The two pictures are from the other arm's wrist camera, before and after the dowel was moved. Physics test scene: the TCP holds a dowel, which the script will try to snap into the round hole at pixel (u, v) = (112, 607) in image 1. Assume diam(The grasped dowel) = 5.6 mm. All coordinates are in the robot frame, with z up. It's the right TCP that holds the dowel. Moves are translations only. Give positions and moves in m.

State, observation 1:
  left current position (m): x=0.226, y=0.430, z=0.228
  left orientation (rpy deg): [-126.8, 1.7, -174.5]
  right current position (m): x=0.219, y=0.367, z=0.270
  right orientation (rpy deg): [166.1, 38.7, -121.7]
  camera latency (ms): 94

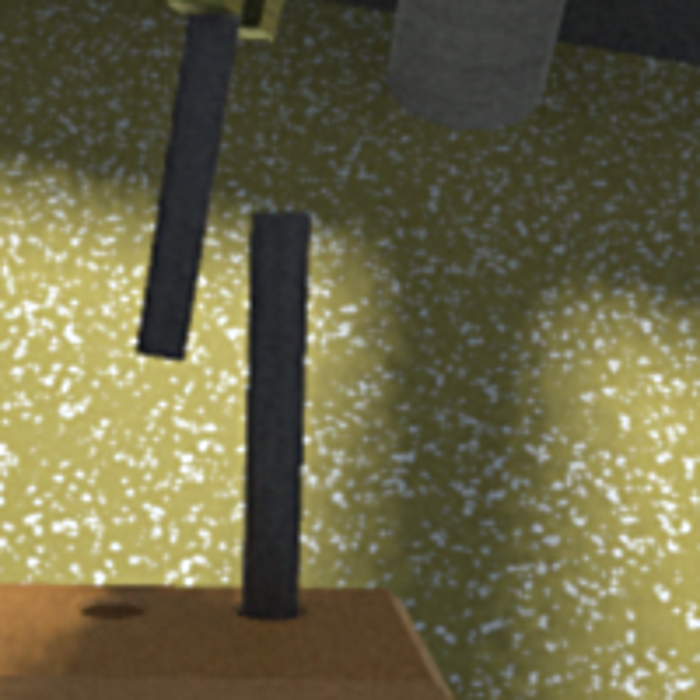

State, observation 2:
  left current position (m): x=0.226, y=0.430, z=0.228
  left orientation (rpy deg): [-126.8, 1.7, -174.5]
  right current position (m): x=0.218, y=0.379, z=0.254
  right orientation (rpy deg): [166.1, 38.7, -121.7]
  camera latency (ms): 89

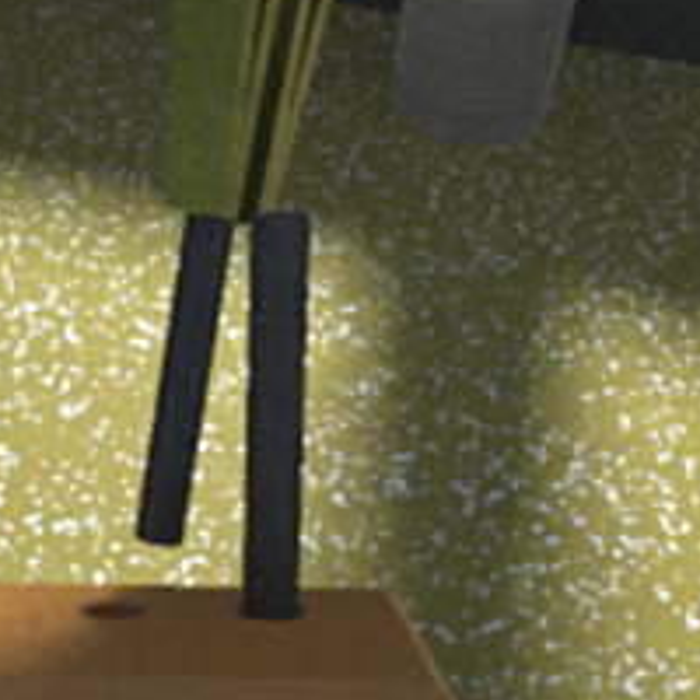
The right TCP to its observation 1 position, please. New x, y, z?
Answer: x=0.219, y=0.367, z=0.270
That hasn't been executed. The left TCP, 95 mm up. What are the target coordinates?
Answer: x=0.226, y=0.430, z=0.323
